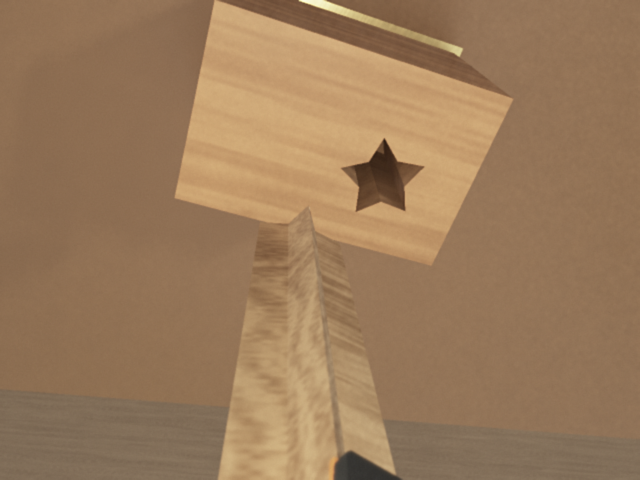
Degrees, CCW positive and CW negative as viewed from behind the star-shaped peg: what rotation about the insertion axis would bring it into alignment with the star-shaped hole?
18°
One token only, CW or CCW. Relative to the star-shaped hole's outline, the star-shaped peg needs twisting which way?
CCW
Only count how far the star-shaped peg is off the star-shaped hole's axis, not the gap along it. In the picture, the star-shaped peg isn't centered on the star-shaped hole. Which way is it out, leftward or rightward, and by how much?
Leftward, 26 mm
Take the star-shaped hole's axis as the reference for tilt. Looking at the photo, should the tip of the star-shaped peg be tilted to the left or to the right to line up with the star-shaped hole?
To the right.
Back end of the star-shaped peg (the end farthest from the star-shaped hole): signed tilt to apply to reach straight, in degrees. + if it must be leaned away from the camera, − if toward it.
9°
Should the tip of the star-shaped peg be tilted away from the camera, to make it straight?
No
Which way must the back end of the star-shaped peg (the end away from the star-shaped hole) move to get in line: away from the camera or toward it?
Away from the camera
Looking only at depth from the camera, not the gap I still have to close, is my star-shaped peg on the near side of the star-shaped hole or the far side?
It's on the far side.
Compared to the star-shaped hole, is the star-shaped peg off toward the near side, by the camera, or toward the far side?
Toward the far side, 8 mm.
